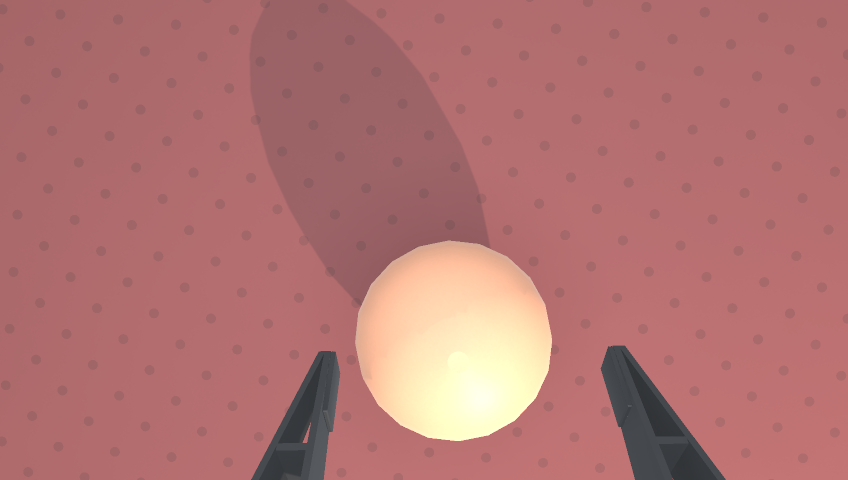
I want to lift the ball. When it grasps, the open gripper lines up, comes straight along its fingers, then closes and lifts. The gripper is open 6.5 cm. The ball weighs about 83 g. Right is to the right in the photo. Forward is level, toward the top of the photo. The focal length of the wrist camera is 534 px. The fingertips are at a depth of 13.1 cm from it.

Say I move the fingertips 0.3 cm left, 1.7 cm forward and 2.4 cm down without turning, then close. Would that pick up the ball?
No
